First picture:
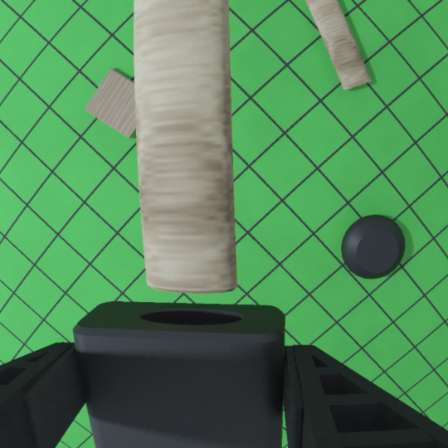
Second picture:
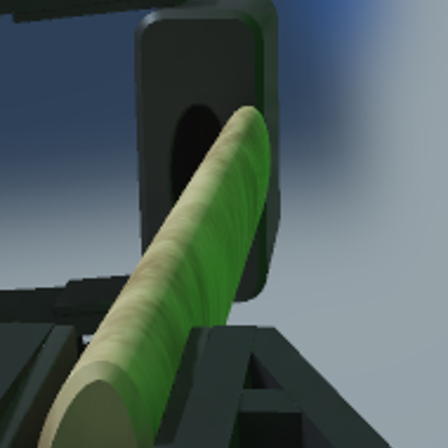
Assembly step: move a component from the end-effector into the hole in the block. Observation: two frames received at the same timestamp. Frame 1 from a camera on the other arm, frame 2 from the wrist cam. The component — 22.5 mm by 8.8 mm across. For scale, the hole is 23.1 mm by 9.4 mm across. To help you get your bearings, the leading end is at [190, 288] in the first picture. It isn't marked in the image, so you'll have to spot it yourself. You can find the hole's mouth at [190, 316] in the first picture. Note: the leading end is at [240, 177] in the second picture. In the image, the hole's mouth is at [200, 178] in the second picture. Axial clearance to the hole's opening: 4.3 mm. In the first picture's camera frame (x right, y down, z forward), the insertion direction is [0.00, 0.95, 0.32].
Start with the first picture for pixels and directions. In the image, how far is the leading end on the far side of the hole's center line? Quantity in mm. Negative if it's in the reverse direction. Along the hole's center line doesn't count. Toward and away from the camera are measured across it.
7
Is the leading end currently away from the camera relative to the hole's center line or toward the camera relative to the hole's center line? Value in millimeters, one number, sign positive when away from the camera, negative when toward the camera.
7
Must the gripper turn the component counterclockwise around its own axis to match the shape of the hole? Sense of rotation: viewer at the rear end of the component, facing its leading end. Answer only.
Yes
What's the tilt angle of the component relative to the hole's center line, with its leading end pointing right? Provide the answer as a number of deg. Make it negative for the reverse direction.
1.2
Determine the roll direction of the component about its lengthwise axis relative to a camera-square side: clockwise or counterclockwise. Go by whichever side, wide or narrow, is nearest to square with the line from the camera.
Clockwise
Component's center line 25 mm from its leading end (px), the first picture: [184, 180]
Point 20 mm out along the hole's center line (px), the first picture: [185, 226]
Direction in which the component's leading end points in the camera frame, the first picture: [0.02, 0.95, 0.32]
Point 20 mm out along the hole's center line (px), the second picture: [183, 209]
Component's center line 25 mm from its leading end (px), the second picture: [223, 214]
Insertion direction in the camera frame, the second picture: [0.02, -0.23, 0.97]
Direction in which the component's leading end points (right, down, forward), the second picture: [0.02, -0.21, 0.98]
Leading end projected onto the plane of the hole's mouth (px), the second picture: [243, 171]
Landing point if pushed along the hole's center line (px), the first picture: [191, 306]
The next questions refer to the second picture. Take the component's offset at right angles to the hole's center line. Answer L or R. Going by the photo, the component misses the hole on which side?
R
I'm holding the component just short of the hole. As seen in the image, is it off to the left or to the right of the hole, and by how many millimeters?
To the right, 7 mm
